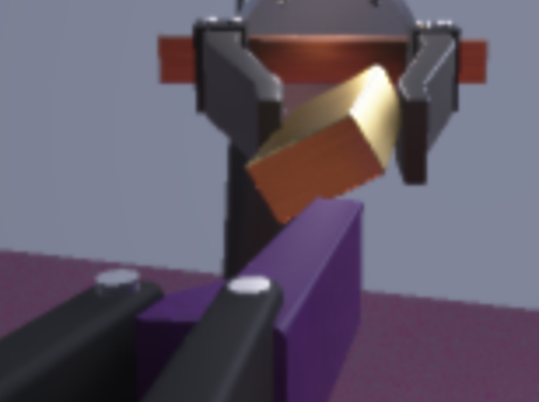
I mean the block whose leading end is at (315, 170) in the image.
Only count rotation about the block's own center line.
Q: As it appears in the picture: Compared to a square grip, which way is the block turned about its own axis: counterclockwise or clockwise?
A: Counterclockwise

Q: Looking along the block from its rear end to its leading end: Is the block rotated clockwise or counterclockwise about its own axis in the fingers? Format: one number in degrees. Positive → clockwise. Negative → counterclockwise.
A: 29.4

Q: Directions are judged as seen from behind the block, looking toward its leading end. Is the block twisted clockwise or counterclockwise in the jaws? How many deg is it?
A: 29.4 degrees clockwise

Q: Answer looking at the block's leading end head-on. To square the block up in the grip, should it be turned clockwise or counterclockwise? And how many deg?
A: 29.4 degrees clockwise
